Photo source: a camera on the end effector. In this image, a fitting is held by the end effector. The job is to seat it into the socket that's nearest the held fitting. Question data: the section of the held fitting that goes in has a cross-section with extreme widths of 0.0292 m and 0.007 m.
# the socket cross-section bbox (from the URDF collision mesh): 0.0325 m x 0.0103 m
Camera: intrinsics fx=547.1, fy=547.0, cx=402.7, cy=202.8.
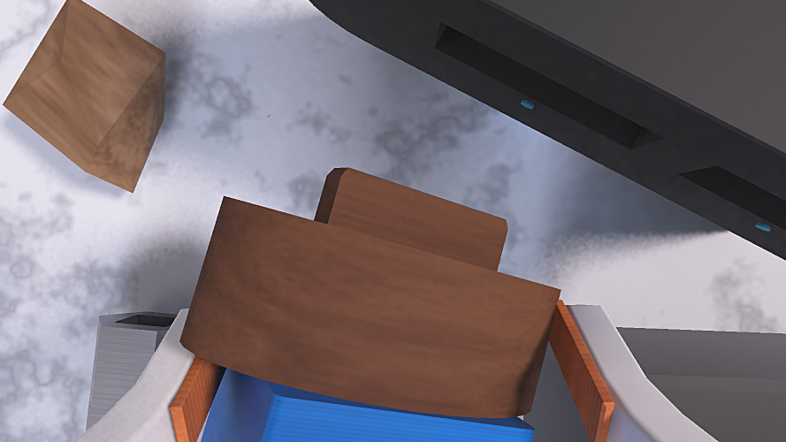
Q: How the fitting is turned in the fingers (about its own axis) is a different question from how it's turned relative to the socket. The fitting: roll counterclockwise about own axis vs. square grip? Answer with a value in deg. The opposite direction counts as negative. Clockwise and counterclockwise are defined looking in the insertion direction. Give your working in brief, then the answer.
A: Across its leading end, its midline runs from [341, 167] to [494, 218]
Square in the fingers, that would run from [336, 170] to [509, 218]
So it's rolled about 25° clockwise
Answer: -25

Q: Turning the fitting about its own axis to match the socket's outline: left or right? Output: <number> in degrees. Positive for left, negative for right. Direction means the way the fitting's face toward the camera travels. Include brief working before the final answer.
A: Across its leading end, its midline runs from [341, 167] to [494, 218]
Matched to the socket, that would run from [336, 170] to [509, 218]
So it's rolled about 25° right
Answer: 25

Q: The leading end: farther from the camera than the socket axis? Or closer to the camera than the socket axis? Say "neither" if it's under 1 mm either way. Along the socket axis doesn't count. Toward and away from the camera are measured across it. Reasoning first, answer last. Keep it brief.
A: Leading end at [422, 194], socket at [541, 89]
Gap along the axis ≈ 19.6 mm
Pushed straight in, it lands at [480, 84]
Its miss has a component of 21.6 px farther from the camera
Scale that way ≈ 2.2 px/mm
Offset = 21.6 / 2.2 = 9.8 mm
Answer: farther

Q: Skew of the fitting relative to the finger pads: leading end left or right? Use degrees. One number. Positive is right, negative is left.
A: 16

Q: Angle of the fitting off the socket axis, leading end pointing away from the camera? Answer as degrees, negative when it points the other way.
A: 1
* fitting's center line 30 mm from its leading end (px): [370, 385]
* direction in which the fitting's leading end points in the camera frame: [0.27, -0.96, 0.08]
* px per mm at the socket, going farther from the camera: 2.5
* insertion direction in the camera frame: [0.47, -0.88, 0.05]
